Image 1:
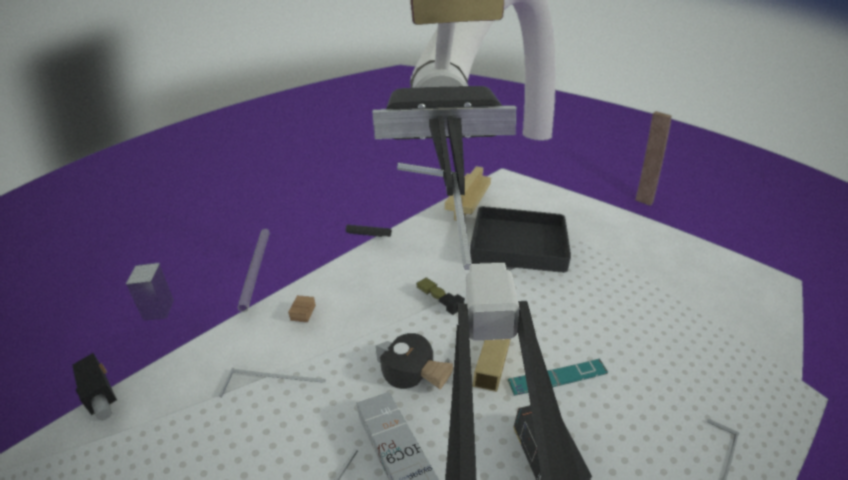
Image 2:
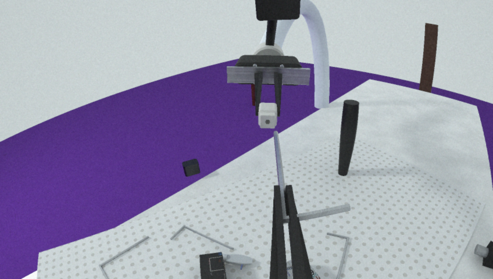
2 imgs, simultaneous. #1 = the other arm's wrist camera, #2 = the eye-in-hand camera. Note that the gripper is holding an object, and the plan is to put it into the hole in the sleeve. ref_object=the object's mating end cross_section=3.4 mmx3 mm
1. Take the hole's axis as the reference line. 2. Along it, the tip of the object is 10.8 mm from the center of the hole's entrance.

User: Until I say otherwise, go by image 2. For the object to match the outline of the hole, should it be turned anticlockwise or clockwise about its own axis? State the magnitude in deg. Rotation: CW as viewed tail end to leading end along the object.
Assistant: Can't tell exactly from this view: probably between 20° clockwise and 8° anticlockwise. A closer look or another angle would help.
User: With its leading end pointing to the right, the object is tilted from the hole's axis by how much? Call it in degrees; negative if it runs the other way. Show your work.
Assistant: Leading end at (275, 132)
50 mm back along its center line: (280, 174)
If it were straight, that would be at (277, 174)
The difference has a component of 3.4 px to the right
At about 1.81 px/mm, that's 3.4 / 1.81 = 1.9 mm
Its tail end leans asin(1.9 / 50) = 2° that way, so its leading end points to the left
Answer: -2
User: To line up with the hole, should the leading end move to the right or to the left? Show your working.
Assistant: Leading end at (275, 132), hole at (267, 121)
Gap along the axis ≈ 10.8 mm
Pushed straight in, it lands at (275, 126)
Its miss has a component of 7.6 px to the right
Scale that way ≈ 1.32 px/mm
Offset = 7.6 / 1.32 = 5.8 mm
Answer: Left
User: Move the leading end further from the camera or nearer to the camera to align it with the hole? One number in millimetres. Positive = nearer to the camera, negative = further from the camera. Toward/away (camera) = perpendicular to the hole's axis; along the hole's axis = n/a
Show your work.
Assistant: Image 2: leading end at (275, 132), hole at (267, 121)
Image 1: leading end at (467, 266), hole at (487, 276)
Let g be the gap along the axis, d the offset away from image 2's camera, and s the offset to the right in image 2
s ≈ 5.8 mm
In image 2 it looks 7.6 mm out along the axis: 0.42 g + 0.91 d - 0.03 s = 7.6
In image 1 it looks 4.3 mm out along the axis: 0.59 g - 0.8 d + 0.13 s = 4.3
Solving: g = 10.8 mm, d = 3.5 mm
Answer: 3.5
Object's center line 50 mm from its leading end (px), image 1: (458, 203)
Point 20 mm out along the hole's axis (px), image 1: (482, 244)
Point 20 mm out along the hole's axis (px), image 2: (267, 134)
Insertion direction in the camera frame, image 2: [0.08, -0.48, 0.87]
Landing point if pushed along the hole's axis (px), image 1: (469, 285)
